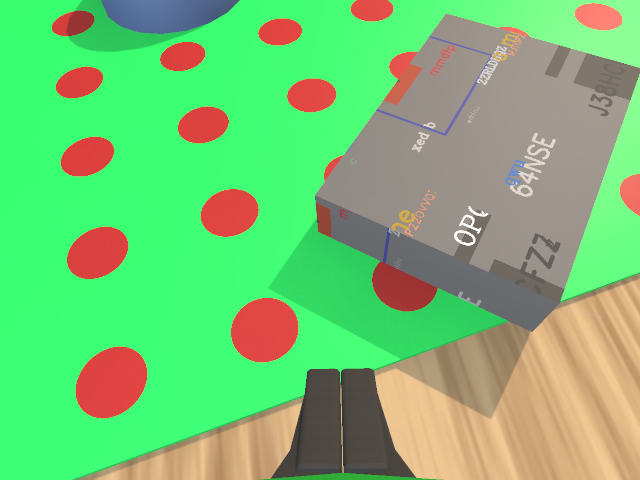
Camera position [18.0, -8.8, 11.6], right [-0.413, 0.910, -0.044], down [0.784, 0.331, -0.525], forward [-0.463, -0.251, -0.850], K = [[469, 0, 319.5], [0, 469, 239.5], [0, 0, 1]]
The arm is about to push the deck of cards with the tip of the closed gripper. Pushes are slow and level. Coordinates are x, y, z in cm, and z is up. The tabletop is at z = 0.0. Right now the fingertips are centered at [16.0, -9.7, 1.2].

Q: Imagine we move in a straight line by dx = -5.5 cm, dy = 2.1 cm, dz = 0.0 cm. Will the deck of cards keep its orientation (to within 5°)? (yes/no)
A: no
